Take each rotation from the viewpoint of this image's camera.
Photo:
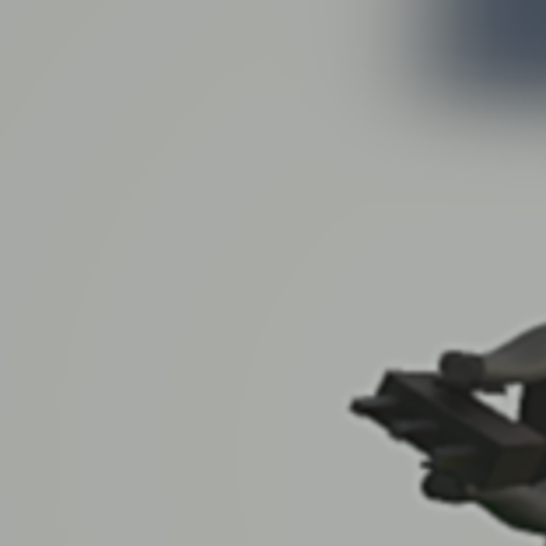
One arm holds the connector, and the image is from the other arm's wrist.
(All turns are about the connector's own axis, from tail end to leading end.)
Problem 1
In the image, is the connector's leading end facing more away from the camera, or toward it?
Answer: toward
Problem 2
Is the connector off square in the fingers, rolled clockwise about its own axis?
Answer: yes
